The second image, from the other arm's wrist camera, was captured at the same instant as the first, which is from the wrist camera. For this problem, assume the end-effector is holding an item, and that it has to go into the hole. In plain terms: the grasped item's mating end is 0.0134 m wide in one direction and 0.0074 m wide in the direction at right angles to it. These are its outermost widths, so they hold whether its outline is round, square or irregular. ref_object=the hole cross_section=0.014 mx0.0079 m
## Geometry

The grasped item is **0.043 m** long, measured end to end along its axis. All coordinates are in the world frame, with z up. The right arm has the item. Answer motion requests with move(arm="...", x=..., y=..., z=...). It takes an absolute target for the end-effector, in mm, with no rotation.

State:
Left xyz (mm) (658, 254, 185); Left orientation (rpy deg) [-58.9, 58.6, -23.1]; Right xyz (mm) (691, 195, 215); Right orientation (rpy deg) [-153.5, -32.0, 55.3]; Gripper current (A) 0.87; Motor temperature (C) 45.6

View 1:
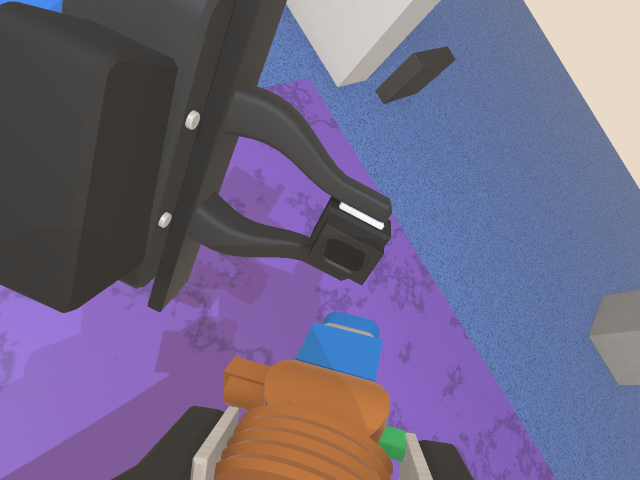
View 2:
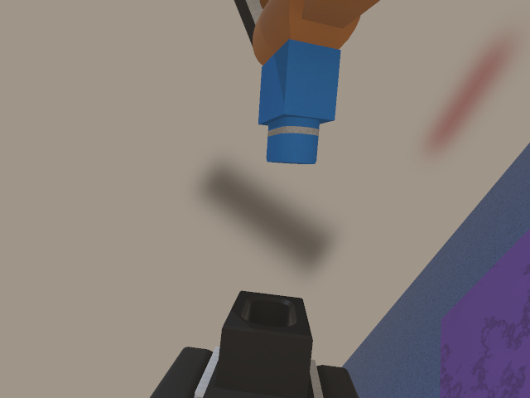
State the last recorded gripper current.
0.87 A

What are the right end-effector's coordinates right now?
(691, 195, 215)

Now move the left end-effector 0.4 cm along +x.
move(arm="left", x=662, y=254, z=185)
